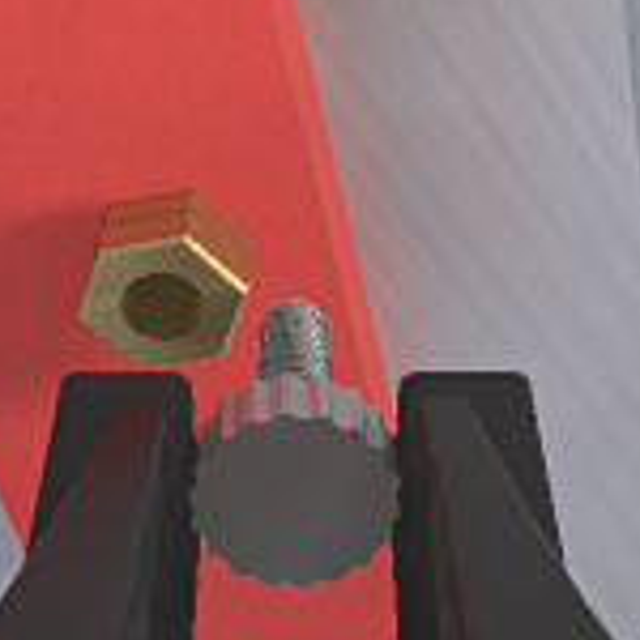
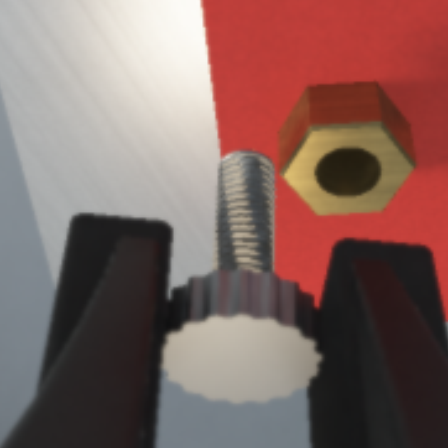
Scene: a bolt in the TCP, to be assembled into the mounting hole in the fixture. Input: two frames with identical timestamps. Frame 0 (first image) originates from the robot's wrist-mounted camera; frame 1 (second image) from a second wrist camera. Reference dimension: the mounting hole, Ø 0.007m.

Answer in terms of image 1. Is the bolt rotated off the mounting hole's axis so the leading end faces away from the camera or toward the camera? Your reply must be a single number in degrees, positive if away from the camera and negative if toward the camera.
7.7
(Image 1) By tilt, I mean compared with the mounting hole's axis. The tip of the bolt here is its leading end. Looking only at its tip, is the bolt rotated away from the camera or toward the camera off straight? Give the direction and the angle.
Away from the camera, 7.7°
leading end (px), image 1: (294, 329)
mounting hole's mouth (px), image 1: (163, 307)
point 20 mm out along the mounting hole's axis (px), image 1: (139, 482)
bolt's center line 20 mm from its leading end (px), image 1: (295, 480)
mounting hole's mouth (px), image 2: (348, 172)
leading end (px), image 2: (246, 167)
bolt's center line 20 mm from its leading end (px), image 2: (240, 336)
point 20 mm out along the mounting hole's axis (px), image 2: (363, 319)
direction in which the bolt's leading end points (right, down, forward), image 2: [0.03, -0.69, 0.72]
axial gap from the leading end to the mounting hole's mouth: 0.18 cm
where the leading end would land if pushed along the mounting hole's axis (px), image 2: (247, 155)
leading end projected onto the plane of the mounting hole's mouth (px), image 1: (294, 315)
